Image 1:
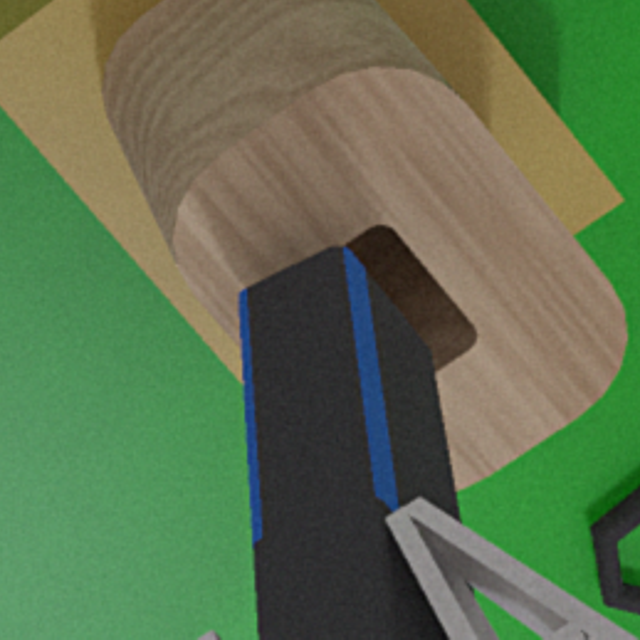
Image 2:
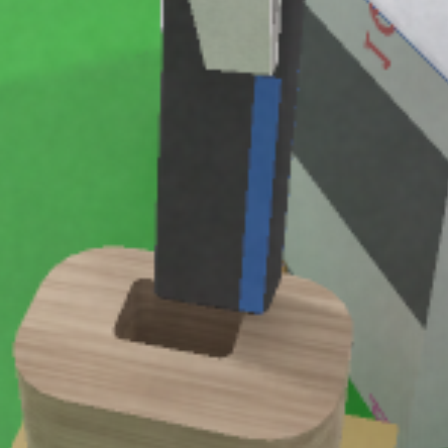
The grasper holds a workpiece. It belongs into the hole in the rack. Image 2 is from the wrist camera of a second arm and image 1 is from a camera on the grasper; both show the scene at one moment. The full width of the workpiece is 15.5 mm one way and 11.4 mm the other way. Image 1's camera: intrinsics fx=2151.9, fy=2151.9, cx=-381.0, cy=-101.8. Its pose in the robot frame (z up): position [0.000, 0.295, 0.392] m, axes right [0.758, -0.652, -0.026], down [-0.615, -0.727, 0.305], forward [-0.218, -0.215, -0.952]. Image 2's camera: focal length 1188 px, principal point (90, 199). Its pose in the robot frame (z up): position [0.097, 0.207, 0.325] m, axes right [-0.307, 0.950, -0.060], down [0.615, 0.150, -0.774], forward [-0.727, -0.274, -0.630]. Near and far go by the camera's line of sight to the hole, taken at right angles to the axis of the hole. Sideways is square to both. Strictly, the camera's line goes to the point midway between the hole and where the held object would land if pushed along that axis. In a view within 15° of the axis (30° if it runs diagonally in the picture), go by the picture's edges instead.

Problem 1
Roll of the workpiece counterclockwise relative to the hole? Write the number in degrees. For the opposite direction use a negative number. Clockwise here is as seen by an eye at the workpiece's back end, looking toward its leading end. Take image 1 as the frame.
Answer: -1

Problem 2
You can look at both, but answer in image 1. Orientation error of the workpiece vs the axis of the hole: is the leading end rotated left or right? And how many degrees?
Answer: 15° right

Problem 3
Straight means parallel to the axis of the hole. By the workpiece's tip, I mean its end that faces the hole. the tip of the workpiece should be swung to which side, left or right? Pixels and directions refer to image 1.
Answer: left

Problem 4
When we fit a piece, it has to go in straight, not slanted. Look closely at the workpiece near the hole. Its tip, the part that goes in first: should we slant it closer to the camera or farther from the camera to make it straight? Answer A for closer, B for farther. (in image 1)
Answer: B

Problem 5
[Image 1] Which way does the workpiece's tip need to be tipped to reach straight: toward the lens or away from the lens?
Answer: Away from the lens, by 3°.

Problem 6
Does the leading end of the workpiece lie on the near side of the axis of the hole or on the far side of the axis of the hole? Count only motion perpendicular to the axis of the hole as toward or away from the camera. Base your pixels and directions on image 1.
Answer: Near side

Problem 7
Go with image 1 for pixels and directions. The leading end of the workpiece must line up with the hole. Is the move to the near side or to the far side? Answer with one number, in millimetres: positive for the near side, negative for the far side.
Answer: -3.9

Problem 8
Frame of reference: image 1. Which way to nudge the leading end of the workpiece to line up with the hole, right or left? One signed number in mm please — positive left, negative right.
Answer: -3.7

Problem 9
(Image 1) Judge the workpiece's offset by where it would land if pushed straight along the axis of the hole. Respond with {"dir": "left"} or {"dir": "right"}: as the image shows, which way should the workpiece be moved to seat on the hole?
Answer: {"dir": "right"}
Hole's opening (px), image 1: (379, 317)
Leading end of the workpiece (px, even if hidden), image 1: (333, 320)
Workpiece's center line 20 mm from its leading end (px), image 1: (351, 470)
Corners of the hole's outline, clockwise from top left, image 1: (273, 294), (384, 217), (485, 339), (375, 413)
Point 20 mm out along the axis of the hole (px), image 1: (453, 433)
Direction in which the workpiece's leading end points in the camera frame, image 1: [0.21, -0.46, 0.86]
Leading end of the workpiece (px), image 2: (217, 290)
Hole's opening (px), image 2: (180, 316)
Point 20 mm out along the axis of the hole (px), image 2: (178, 203)
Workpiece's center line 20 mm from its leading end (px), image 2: (226, 153)
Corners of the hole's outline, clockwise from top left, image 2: (135, 276), (249, 296), (230, 360), (109, 337)
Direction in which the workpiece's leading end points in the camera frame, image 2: [-0.01, 0.91, 0.42]
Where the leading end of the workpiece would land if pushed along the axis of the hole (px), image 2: (217, 306)
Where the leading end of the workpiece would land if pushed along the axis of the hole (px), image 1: (324, 304)

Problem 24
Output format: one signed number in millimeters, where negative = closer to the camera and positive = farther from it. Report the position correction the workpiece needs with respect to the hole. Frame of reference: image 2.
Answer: -2.0

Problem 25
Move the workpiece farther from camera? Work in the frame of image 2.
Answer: No

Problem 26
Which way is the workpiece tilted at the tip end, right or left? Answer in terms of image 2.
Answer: Left

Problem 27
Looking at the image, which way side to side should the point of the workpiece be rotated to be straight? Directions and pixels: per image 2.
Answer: Right

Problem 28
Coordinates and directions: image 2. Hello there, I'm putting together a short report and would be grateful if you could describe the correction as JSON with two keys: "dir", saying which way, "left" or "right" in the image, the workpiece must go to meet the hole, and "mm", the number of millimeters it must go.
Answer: {"dir": "left", "mm": 5.0}

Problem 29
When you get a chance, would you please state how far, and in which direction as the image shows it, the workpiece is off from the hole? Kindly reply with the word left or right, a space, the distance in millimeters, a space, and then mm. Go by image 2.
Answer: right 5.0 mm
